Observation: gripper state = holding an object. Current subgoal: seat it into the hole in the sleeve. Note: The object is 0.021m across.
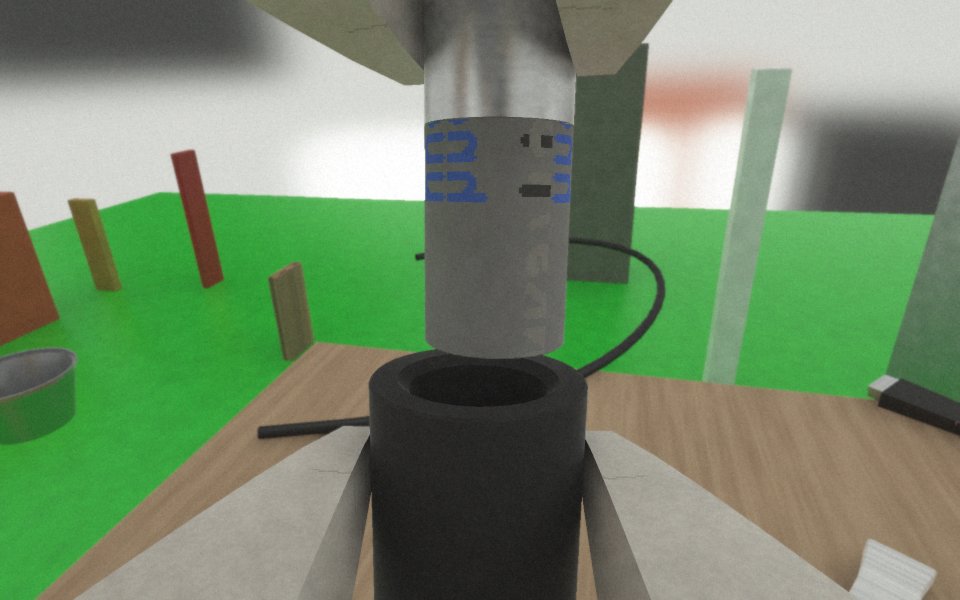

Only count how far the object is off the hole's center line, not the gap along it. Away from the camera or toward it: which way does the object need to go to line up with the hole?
away
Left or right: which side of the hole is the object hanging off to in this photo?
right
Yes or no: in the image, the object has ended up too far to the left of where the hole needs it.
No
